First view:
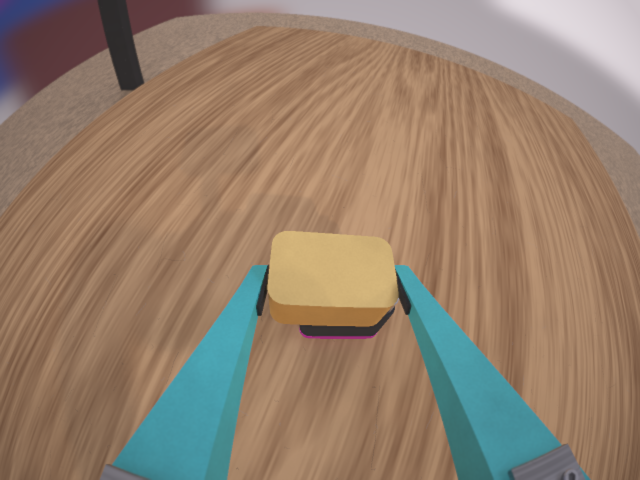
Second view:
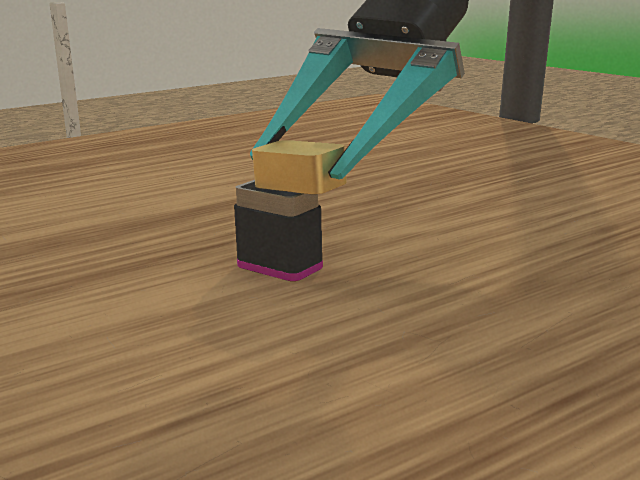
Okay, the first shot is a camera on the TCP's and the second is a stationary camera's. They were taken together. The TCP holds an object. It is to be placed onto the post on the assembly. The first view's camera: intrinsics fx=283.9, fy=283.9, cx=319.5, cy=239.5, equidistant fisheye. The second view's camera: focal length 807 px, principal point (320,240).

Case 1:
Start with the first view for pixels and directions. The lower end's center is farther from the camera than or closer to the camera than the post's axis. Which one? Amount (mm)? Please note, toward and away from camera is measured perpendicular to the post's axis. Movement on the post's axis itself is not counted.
10.9 mm closer
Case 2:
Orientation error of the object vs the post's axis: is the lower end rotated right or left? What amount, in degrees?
3° left
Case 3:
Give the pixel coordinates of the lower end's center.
(326,291)
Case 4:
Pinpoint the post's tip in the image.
(351,278)
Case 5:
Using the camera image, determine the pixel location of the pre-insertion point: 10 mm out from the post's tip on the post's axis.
(355,268)
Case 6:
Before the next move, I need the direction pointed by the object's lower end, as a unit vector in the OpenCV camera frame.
[-0.12, 0.58, 0.81]
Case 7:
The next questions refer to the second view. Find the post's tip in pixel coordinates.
(276,187)
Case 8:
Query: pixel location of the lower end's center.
(300,184)
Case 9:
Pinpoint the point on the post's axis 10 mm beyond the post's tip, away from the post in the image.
(275,171)
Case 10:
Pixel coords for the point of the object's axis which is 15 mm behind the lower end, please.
(298,160)
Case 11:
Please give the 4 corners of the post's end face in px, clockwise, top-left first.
(232,187), (262,176), (320,187), (291,198)
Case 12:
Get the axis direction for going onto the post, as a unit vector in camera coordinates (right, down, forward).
[0.02, 0.94, 0.33]
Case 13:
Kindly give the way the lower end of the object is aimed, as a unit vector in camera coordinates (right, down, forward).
[0.07, 0.95, 0.30]
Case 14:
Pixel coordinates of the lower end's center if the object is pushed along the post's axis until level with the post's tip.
(300,187)
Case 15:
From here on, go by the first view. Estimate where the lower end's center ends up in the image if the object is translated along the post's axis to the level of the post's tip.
(326,293)
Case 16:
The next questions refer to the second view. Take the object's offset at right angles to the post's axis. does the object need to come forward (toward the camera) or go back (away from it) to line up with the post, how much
back, 1.5 mm
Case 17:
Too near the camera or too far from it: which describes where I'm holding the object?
Too near the camera.
